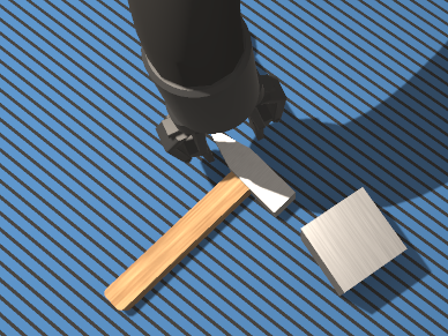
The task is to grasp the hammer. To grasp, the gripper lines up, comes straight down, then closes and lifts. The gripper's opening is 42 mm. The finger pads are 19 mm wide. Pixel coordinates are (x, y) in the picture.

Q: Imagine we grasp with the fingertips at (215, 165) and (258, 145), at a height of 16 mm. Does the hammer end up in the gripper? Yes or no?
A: Yes
